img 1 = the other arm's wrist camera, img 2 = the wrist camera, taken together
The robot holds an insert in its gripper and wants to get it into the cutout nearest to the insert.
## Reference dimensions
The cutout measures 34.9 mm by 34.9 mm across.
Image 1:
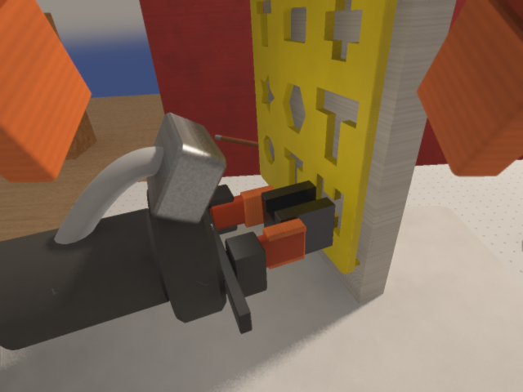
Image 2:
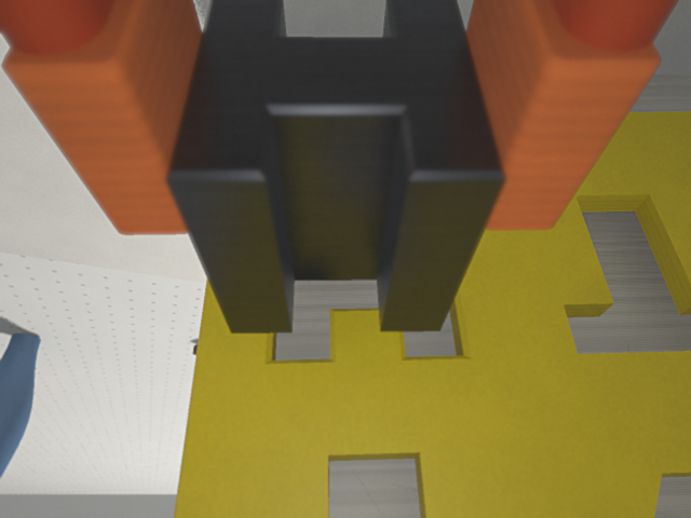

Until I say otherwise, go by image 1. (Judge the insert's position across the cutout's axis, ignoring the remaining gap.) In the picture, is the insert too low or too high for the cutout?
It's too low in the picture.
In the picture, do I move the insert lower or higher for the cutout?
Move it higher in the picture.
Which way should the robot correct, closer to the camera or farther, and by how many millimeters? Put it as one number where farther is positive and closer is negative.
+3.9 mm
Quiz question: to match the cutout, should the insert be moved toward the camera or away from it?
Away from it
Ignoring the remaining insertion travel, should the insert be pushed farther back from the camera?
Yes.
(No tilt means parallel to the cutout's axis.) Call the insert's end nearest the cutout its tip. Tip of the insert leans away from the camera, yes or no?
No
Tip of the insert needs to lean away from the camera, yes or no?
Yes
